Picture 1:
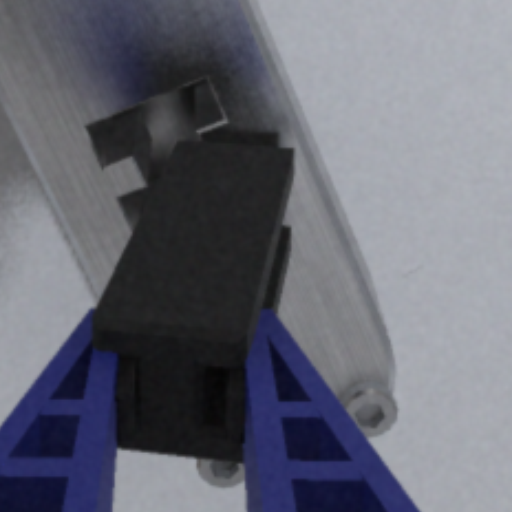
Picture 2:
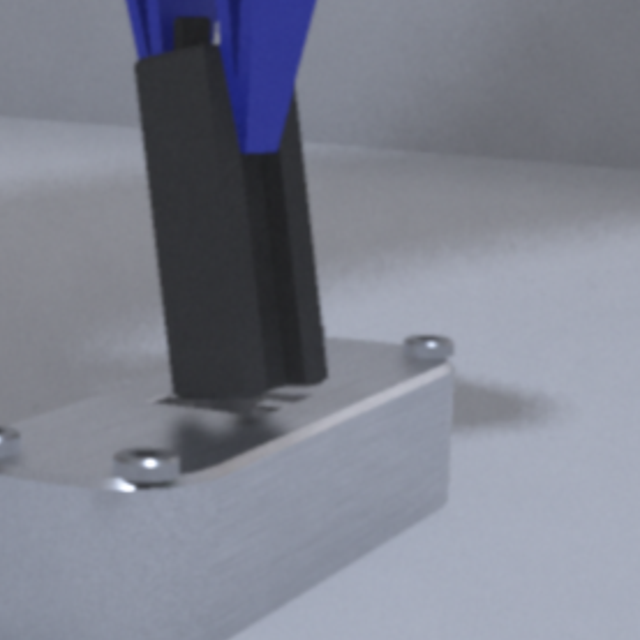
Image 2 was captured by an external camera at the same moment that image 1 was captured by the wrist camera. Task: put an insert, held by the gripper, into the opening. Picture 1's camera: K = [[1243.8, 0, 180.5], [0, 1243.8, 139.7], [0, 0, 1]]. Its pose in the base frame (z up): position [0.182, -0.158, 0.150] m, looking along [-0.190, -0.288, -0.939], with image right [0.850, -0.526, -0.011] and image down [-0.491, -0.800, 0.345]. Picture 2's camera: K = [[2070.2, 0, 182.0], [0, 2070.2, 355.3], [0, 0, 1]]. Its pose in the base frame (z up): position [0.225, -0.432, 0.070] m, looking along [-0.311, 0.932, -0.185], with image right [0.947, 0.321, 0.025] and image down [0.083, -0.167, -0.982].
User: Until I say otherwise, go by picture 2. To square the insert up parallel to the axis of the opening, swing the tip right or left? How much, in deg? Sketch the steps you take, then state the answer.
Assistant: Tip at [251, 391]
30 mm back along its center line: [221, 133]
If it were straight, that would be at [259, 132]
The difference has a component of 38.4 px left
At about 8.77 px/mm, that's 38.4 / 8.77 = 4.4 mm
Its tail end leans asin(4.4 / 30) = 8° that way, so its tip points right
Answer: Left, 8 deg
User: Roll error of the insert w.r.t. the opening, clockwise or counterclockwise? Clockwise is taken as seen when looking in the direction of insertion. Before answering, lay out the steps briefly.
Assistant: Across its tip, its midline runs from [213, 399] to [287, 384]
Matched to the opening, that would run from [229, 398] to [272, 385]
So it's rolled about 24° clockwise
Answer: Clockwise
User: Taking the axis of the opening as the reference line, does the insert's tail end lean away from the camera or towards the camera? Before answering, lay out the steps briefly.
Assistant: If it were straight, the insert would be seen about 78° from end-on
It's seen about 84° from end-on
Its tail end leans 84 - 78 = 6° away from the camera, so its tip points towards the camera
Answer: Away
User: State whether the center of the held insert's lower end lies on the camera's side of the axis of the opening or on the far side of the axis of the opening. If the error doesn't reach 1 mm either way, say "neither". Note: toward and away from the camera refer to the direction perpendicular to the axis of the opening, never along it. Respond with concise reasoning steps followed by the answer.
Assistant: Picture 2: tip at [251, 391], opening at [230, 398]
Picture 1: tip at [235, 194], opening at [171, 160]
Let g be the gap along the axis, d the offset away from picture 2's camera, and s the offset to the right in picture 2
s ≈ 2.4 mm
In picture 2 it looks 0.8 mm out along the axis: 0.98 g + 0.2 d = 0.8
In picture 1 it looks 7.4 mm across the axis (right is positive): -0.78 d + 0.62 s = 7.4
Solving: g = 2.4 mm, d = -7.6 mm
Answer: Camera's side
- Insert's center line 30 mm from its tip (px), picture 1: [187, 334]
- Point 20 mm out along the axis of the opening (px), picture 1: [167, 234]
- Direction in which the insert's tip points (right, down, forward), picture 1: [0.18, -0.38, 0.91]
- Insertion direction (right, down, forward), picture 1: [0.01, -0.34, 0.94]
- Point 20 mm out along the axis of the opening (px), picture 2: [235, 232]
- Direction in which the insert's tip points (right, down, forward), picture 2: [0.12, 0.99, 0.08]
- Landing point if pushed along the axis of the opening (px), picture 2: [250, 412]
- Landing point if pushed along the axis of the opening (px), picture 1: [235, 186]
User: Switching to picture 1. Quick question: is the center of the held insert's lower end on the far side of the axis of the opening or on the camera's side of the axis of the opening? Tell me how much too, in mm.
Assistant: Far side, 3.3 mm
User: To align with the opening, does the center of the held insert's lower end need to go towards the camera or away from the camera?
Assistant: Towards
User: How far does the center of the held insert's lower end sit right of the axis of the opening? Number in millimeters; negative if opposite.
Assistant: 7.2
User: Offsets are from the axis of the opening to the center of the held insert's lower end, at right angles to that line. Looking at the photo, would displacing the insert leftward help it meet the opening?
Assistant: Yes
